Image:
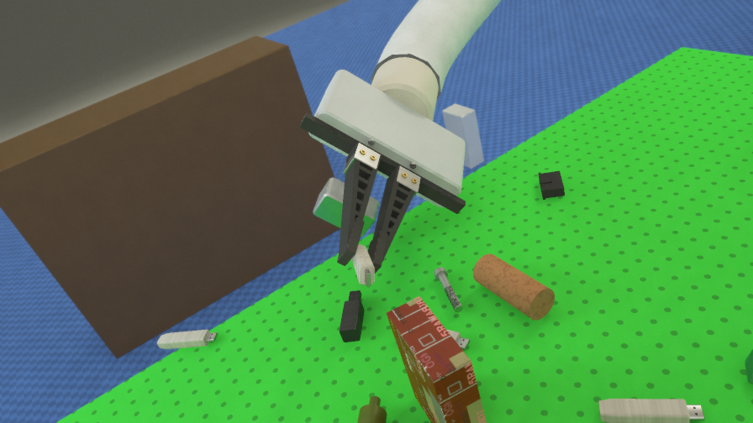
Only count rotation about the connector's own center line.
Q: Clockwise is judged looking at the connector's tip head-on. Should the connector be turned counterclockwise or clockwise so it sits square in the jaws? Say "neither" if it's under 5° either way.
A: Clockwise

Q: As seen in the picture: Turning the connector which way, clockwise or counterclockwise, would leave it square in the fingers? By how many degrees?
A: 29° clockwise

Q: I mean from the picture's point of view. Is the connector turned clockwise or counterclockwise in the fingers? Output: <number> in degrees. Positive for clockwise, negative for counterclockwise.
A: -29

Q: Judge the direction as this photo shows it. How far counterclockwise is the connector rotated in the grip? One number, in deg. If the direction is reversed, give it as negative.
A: +29
